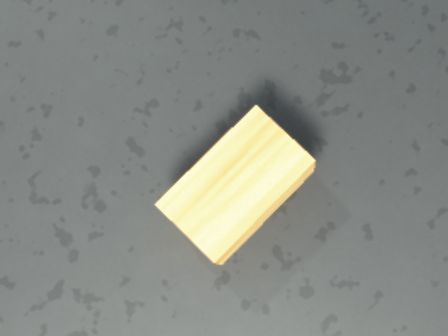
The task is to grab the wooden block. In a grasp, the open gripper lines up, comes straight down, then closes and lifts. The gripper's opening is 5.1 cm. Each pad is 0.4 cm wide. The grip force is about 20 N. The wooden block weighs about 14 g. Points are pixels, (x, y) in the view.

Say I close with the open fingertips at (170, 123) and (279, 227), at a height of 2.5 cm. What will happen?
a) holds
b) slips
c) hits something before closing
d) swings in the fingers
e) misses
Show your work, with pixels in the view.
Way in: clear.
Between the pads: nothing. They close 0.9 cm short of it.
Answer: e
